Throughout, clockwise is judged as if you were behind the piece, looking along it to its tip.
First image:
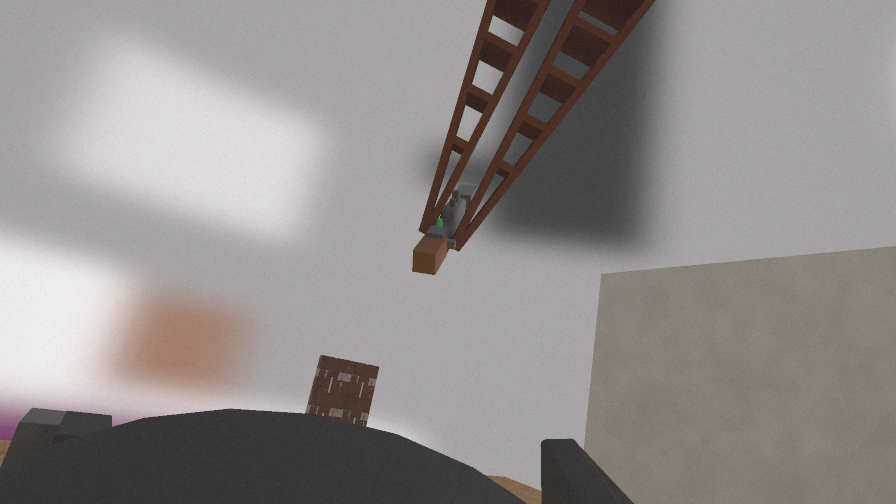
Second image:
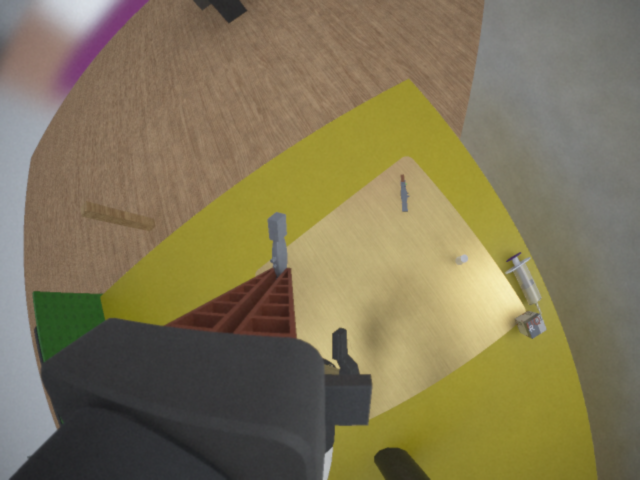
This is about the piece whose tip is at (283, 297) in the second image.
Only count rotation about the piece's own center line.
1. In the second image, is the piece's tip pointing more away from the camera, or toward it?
away
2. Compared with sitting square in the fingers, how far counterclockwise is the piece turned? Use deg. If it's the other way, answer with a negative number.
-22
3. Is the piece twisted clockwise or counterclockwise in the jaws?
clockwise
